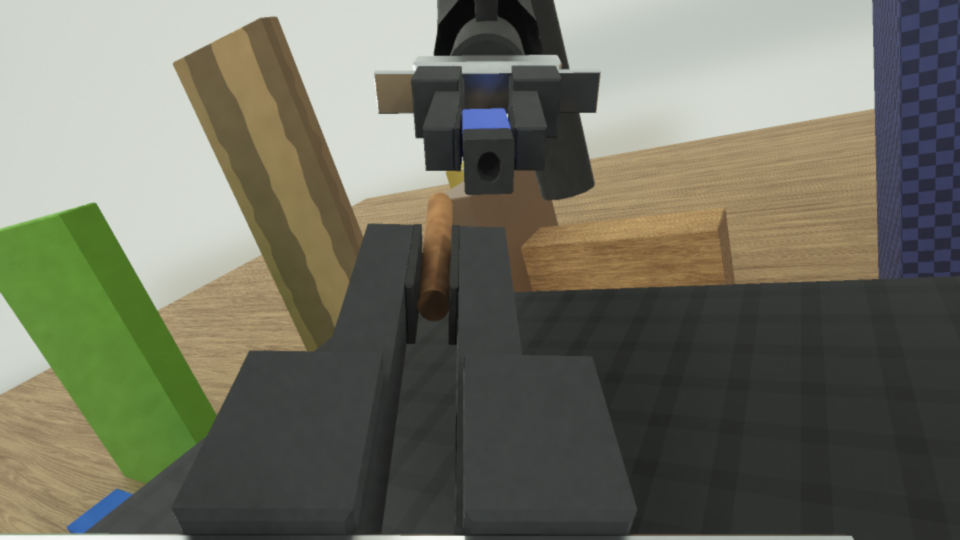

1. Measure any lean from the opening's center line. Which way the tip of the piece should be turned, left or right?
It should be turned to the left.

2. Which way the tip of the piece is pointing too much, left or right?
It points too much to the right.

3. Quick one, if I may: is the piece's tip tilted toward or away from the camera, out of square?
Toward

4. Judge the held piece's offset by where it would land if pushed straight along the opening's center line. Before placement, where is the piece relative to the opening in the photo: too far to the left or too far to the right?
It's too far to the left.
